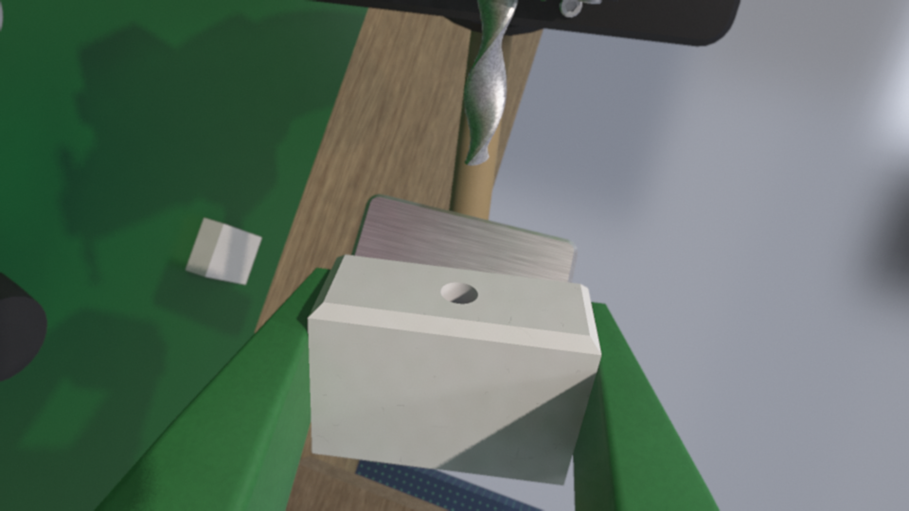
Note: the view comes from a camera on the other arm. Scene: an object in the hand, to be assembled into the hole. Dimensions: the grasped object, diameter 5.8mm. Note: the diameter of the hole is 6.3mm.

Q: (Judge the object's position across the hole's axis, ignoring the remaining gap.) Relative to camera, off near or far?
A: Near

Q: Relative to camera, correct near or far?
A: Far
